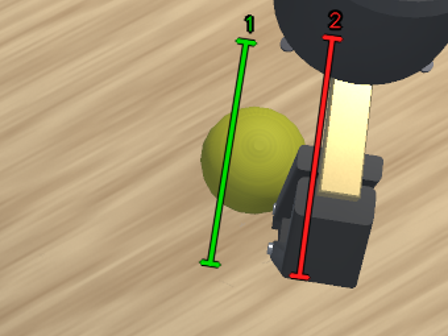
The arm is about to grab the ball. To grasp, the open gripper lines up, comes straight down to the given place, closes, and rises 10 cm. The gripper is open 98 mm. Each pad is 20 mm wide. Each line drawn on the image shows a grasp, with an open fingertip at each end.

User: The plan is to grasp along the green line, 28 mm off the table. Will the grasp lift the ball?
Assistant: Yes.
